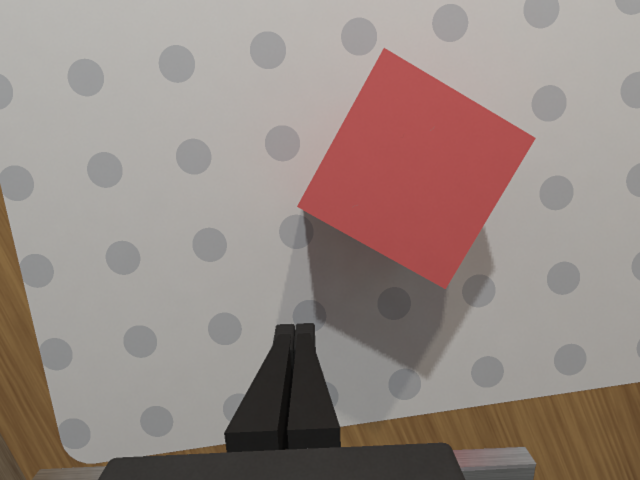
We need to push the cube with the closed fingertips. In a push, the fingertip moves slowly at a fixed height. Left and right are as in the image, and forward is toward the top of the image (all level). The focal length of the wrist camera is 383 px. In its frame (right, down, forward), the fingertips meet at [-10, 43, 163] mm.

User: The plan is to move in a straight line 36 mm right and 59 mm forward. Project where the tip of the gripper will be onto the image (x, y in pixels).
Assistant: [383, 202]

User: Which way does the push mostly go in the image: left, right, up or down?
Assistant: up

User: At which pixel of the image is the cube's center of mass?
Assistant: [396, 177]

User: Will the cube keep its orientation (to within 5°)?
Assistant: Yes.

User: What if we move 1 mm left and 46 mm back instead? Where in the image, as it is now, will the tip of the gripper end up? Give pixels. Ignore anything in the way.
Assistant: [295, 443]

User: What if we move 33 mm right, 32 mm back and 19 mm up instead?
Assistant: [379, 438]
